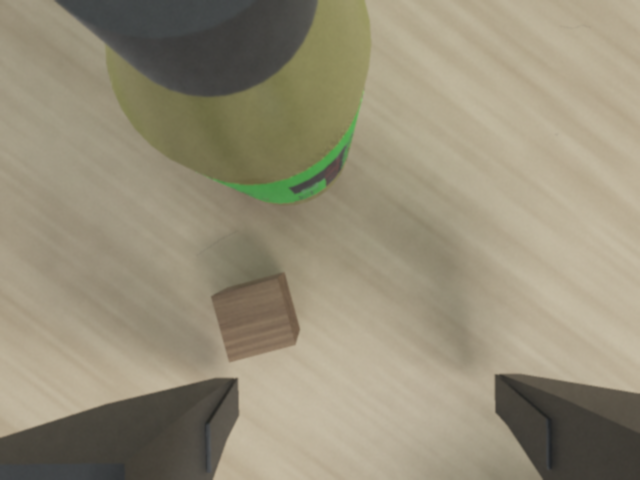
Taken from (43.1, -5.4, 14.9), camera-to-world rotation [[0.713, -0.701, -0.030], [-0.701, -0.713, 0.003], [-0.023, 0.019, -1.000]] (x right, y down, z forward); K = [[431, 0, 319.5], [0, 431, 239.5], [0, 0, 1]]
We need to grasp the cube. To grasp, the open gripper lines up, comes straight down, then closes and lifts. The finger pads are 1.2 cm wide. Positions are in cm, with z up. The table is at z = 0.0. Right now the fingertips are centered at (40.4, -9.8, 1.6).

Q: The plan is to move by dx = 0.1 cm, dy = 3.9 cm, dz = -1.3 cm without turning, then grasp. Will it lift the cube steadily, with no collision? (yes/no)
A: yes
